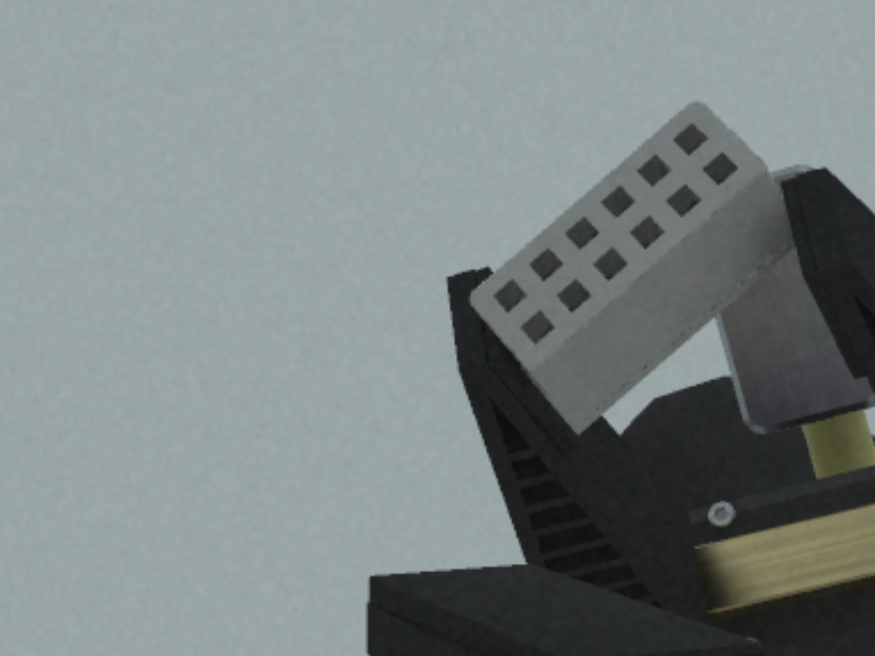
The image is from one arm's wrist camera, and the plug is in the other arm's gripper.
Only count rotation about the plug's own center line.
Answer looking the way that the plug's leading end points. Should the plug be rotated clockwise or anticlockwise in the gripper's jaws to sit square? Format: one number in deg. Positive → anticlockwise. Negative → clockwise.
28

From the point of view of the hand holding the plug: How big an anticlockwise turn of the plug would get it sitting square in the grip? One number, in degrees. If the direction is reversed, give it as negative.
28

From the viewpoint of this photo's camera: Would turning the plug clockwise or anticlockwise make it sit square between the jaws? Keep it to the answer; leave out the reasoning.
Clockwise

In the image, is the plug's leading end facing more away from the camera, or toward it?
Toward

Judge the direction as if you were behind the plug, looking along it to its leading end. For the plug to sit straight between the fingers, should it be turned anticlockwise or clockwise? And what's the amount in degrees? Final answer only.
Anticlockwise, 28°
